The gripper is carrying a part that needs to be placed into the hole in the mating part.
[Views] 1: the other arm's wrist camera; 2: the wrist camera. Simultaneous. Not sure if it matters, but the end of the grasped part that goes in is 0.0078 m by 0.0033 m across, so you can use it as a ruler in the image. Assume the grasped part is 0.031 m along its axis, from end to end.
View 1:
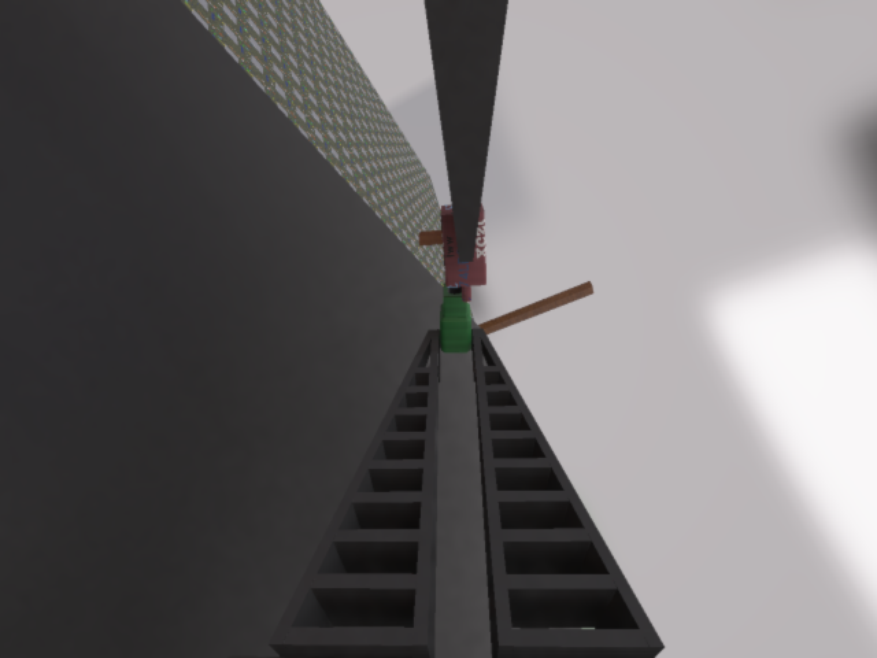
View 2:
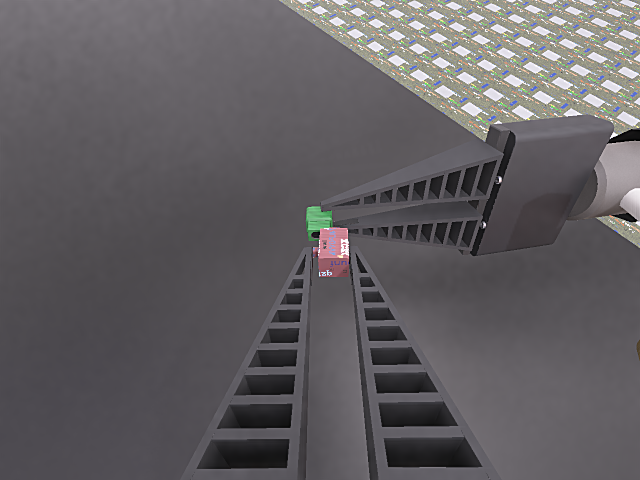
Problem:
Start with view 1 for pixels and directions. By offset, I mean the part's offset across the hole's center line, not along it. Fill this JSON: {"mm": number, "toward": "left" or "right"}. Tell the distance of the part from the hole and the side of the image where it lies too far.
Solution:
{"mm": 4.3, "toward": "right"}
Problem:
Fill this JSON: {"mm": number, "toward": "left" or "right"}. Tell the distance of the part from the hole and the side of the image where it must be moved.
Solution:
{"mm": 4.3, "toward": "left"}
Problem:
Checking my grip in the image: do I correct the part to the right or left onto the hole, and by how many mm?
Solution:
Left, 4.3 mm
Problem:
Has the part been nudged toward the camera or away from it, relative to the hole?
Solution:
Toward it
